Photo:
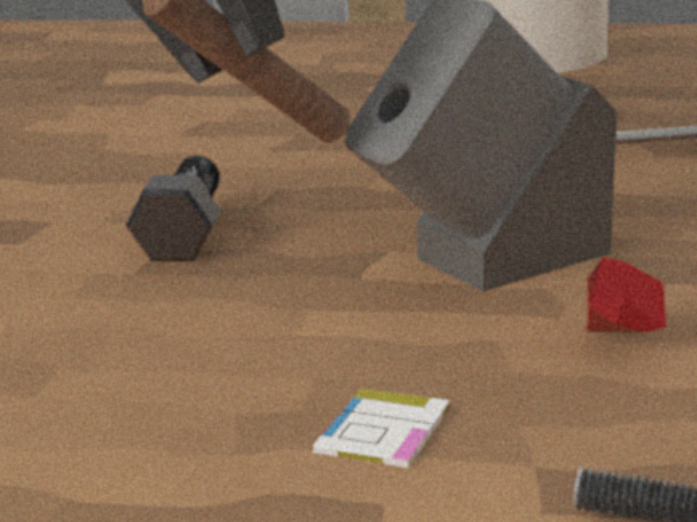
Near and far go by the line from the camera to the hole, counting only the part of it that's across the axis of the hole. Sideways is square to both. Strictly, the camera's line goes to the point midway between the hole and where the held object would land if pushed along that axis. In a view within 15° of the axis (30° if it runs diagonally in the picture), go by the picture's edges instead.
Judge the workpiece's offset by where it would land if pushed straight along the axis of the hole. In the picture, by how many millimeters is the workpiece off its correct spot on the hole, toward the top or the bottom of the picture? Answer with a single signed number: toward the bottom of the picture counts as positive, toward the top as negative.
+15.4 mm
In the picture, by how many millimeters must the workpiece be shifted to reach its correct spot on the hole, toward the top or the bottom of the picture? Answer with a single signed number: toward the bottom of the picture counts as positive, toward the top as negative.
-15.4 mm
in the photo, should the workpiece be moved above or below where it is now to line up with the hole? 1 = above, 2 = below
1
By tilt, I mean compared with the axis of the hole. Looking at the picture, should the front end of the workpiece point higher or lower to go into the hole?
lower
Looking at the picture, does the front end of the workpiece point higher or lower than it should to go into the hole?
higher
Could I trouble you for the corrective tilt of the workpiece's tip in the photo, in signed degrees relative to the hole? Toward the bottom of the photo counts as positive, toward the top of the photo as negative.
+3°
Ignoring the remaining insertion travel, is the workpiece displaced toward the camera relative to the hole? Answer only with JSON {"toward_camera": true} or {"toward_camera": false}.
{"toward_camera": false}
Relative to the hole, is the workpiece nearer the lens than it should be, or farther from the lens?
Farther
